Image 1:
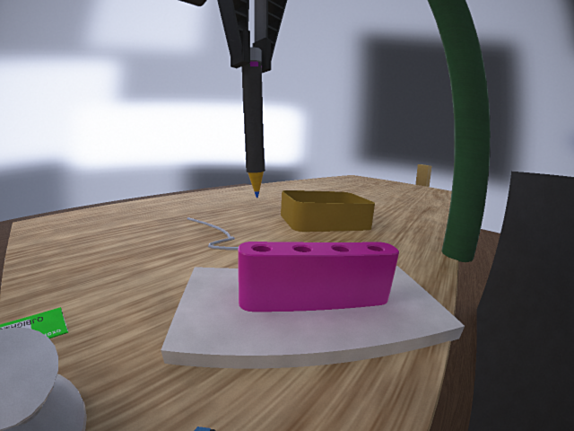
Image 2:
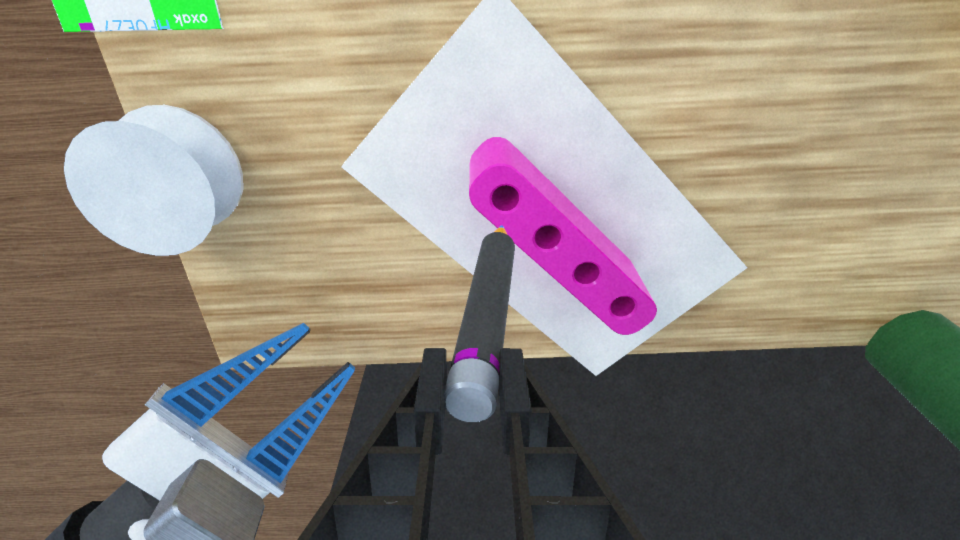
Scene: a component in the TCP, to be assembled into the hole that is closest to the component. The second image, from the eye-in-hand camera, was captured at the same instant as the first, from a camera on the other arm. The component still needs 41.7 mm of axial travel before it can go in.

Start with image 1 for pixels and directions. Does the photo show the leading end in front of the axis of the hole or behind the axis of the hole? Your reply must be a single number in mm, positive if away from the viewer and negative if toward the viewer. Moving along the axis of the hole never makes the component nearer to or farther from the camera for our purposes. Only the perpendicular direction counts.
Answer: -0.8

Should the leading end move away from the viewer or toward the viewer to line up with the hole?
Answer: away

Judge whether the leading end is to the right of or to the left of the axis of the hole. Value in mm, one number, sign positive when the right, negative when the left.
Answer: -5.1

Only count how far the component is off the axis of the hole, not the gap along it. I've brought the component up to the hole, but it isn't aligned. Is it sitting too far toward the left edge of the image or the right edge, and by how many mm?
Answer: The left edge, 5.1 mm

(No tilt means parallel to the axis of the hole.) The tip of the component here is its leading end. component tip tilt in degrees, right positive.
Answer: 5

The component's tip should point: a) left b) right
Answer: a
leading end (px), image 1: (257, 197)
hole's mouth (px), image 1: (261, 247)
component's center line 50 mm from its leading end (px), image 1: (253, 132)
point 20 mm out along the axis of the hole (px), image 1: (262, 224)
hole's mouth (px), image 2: (505, 199)
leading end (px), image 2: (501, 226)
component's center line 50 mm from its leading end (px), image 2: (491, 282)
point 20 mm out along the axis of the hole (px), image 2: (507, 214)
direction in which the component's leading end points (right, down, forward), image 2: [0.12, -0.49, 0.86]
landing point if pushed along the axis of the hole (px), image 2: (498, 193)
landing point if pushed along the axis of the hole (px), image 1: (255, 247)
